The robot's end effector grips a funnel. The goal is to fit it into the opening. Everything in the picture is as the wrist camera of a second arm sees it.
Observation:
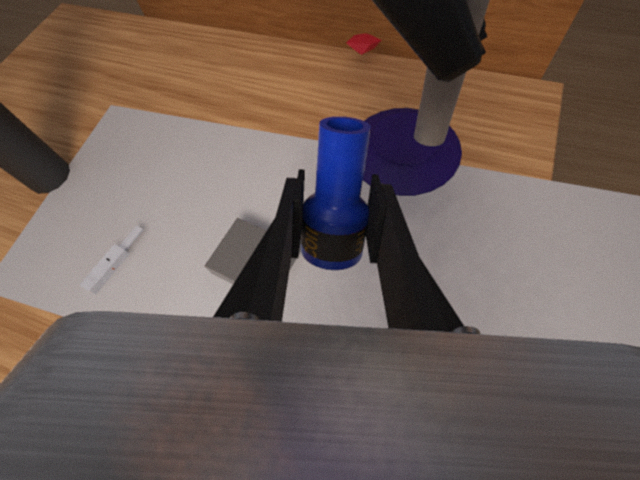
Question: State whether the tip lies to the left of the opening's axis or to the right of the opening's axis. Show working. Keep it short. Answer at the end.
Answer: Tip at [429, 137], opening at [345, 124]
Gap along the axis ≈ 3.2 mm
Pushed straight in, it lands at [426, 148]
Its miss has a component of 84.1 px to the right
Scale that way ≈ 3.43 px/mm
Offset = 84.1 / 3.43 = 24.5 mm
Answer: right
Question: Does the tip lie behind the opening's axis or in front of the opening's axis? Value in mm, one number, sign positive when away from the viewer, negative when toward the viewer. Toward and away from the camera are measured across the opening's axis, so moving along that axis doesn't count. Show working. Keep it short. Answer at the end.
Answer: Tip at [429, 137], opening at [345, 124]
Gap along the axis ≈ 3.2 mm
Pushed straight in, it lands at [426, 148]
Its miss has a component of 13.4 px toward the viewer
Scale that way ≈ 1.19 px/mm
Offset = 13.4 / 1.19 = 11.3 mm
Answer: -11.3
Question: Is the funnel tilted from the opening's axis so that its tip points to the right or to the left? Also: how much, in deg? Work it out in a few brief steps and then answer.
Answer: Tip at [429, 137]
10 mm back along its center line: [438, 102]
If it were straight, that would be at [438, 99]
The difference has a component of 0.8 px to the left
At about 4.04 px/mm, that's 0.8 / 4.04 = 0.2 mm
Its tail end leans asin(0.2 / 10) = 1° that way, so its tip points to the right
Answer: 1° right
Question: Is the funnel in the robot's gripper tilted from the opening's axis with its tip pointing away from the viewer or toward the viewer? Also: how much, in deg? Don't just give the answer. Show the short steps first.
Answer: Tip at [429, 137]
10 mm back along its center line: [438, 102]
If it were straight, that would be at [438, 99]
The difference has a component of 2.0 px toward the viewer
At about 1.08 px/mm, that's 2.0 / 1.08 = 1.9 mm
Its tail end leans asin(1.9 / 10) = 11° that way, so its tip points away from the viewer
Answer: 11° away
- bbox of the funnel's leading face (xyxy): [414, 130, 444, 145]
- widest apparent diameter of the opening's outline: 37 px
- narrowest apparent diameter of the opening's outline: 12 px
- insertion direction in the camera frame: [-0.06, 0.80, 0.60]
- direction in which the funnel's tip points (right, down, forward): [0.00, 0.68, 0.73]
